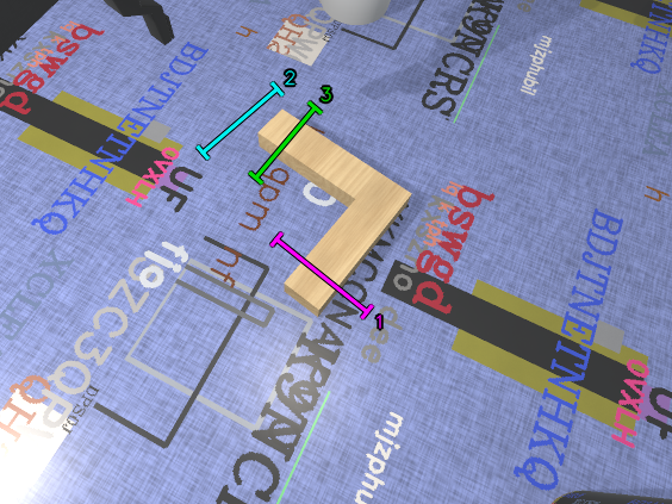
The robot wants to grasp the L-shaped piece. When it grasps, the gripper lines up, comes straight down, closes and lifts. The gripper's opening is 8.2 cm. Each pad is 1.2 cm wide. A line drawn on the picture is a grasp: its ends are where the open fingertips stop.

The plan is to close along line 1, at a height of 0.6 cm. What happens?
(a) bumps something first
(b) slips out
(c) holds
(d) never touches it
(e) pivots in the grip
c
